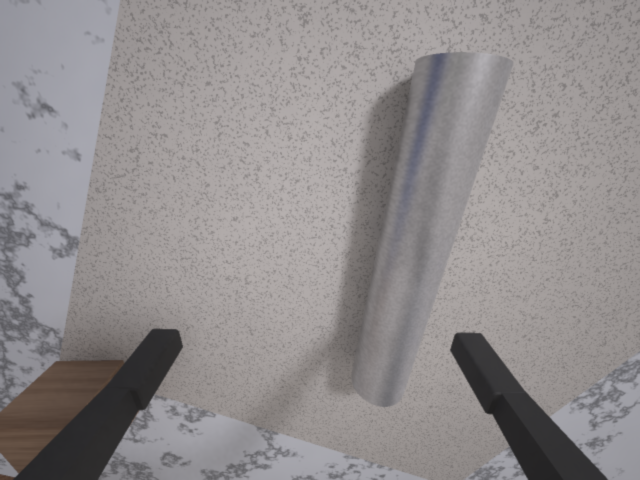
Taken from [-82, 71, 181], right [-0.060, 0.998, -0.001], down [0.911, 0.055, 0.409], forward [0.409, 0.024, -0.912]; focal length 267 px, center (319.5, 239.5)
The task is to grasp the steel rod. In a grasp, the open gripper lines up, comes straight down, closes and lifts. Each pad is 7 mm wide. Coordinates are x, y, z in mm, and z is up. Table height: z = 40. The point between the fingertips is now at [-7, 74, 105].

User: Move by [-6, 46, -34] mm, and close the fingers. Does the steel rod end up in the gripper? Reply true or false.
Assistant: false
